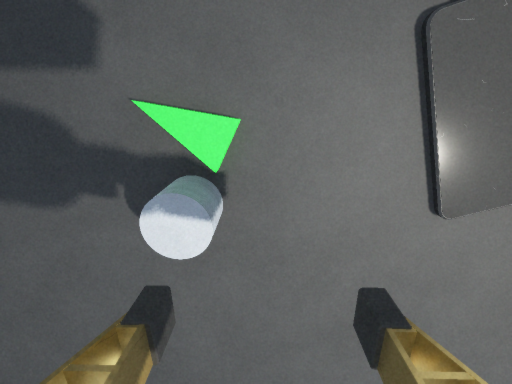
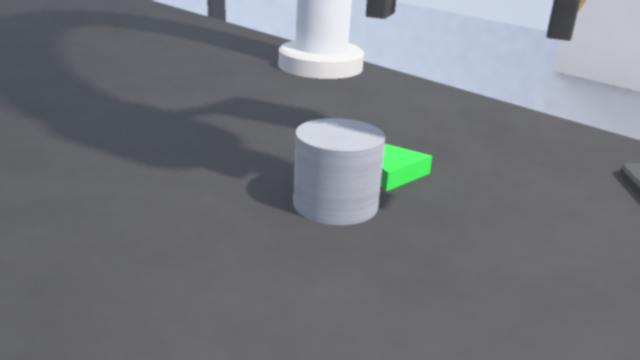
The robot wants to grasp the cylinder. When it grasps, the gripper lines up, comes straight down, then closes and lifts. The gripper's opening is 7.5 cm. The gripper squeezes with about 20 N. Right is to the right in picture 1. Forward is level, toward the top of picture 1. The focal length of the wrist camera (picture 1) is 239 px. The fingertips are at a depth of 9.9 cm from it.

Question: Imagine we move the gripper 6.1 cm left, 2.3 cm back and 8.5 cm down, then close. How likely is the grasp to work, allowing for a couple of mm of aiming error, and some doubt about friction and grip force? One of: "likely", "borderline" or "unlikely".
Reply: borderline
